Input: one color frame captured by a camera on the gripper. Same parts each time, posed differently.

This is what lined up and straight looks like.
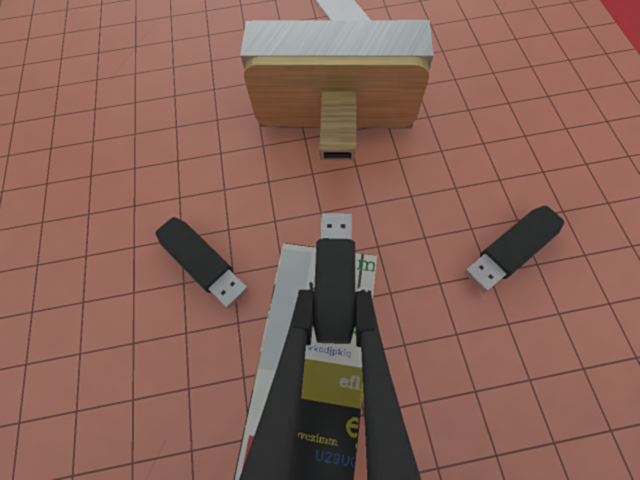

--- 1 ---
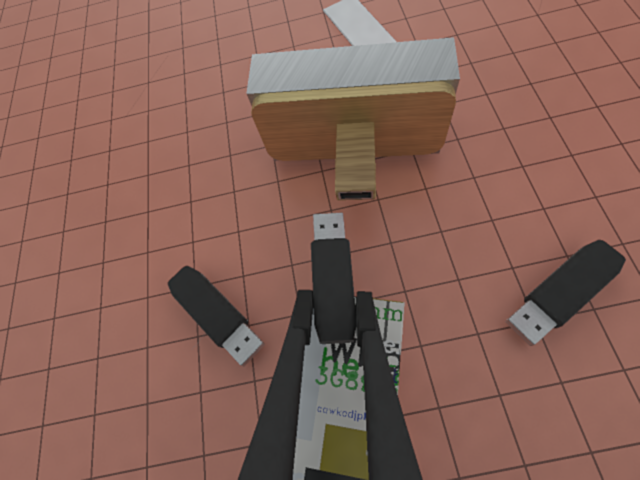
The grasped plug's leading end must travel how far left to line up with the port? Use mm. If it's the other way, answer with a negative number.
-10.8
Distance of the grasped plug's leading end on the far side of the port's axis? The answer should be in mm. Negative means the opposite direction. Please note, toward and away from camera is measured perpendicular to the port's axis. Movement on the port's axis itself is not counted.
6.1
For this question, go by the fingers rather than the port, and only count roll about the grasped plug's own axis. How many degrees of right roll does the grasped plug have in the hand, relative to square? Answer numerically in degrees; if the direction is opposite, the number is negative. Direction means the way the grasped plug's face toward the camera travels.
0
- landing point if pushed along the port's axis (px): (328, 202)

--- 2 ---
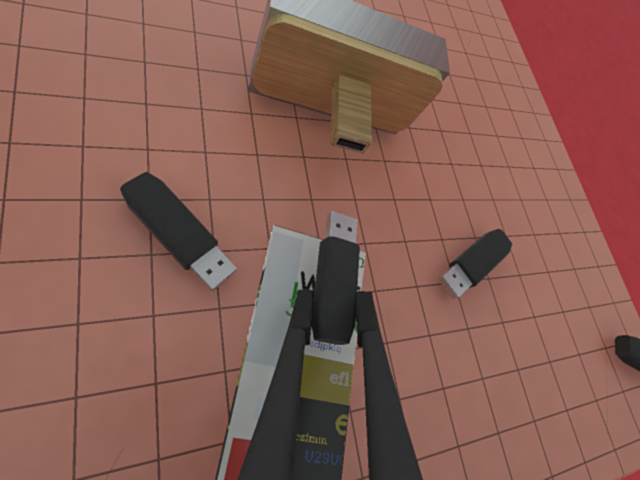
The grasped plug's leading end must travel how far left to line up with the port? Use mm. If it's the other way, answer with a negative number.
-3.3
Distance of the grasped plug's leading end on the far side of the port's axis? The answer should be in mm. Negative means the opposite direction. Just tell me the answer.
7.2
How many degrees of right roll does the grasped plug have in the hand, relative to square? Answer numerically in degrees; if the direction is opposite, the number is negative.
29
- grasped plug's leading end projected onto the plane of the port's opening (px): (343, 154)

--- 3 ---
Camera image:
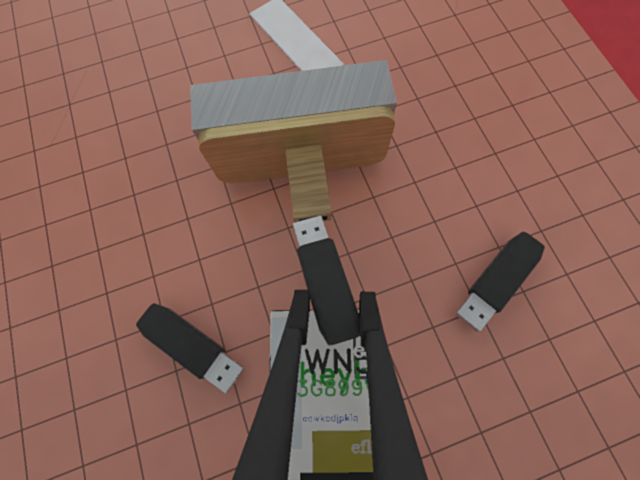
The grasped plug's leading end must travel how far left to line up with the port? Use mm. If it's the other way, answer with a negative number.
-2.5
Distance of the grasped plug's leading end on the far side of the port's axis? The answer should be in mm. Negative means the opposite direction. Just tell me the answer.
-1.8
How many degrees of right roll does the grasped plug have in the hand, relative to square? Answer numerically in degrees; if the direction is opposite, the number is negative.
-2
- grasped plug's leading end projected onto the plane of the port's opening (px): (306, 218)

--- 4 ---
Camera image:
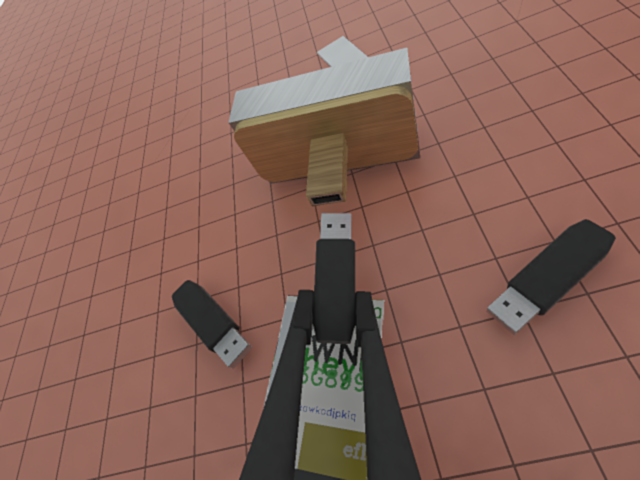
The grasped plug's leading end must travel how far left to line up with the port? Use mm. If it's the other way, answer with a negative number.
4.5
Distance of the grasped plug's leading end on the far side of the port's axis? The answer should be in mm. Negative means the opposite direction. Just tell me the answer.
-1.3
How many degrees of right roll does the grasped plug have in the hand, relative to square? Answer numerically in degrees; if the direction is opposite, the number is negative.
-1
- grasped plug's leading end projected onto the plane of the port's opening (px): (337, 197)

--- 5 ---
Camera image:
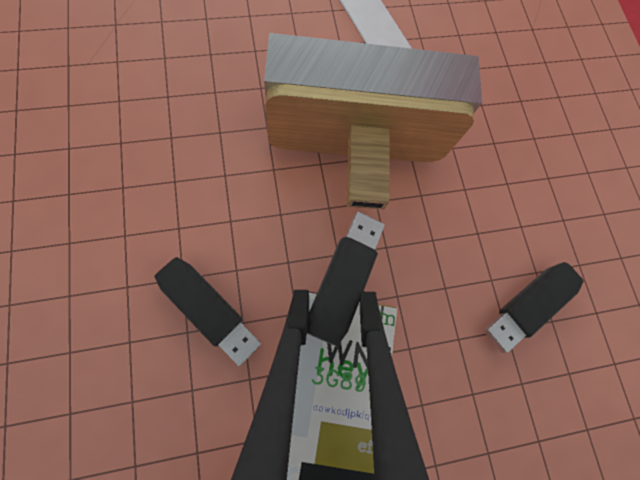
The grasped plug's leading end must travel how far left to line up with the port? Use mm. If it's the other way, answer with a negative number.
0.9
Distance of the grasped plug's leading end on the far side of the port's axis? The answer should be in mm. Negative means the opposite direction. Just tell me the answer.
2.2
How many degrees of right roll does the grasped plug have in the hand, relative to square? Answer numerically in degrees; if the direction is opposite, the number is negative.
16
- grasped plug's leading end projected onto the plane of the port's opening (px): (369, 206)

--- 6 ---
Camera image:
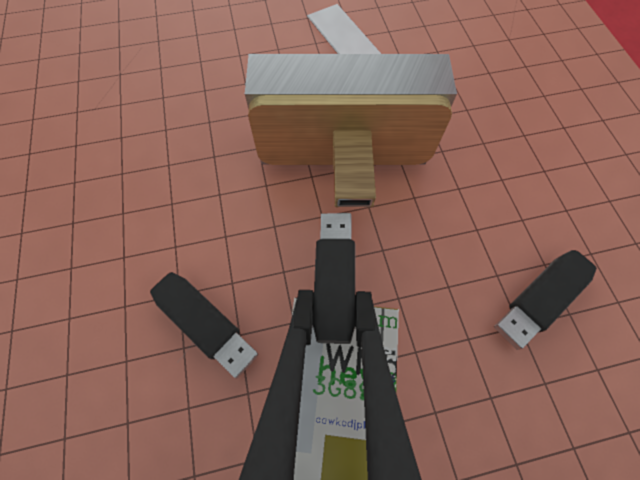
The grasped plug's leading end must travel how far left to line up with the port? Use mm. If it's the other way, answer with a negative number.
-7.5
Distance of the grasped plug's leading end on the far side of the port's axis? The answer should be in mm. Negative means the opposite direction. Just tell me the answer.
4.9
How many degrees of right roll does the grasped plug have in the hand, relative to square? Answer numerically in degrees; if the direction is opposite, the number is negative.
-4
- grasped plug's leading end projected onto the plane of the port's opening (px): (336, 209)

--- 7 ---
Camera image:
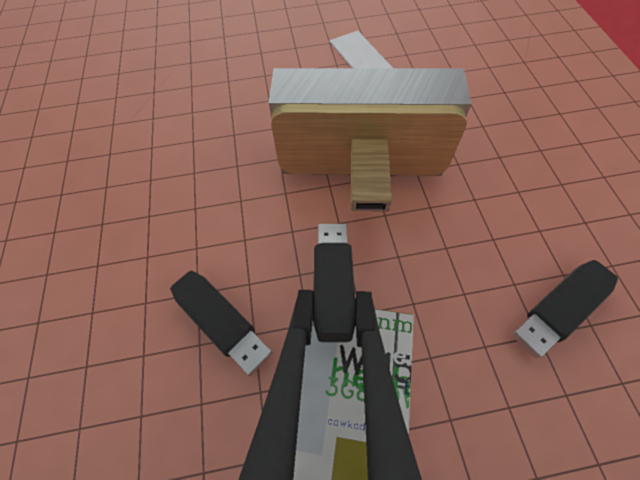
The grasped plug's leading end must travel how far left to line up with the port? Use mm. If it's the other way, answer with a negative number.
-15.9
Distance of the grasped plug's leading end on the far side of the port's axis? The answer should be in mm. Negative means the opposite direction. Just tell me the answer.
9.8
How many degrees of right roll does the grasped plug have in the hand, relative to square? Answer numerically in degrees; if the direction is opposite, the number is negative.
0
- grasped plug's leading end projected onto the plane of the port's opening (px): (332, 219)
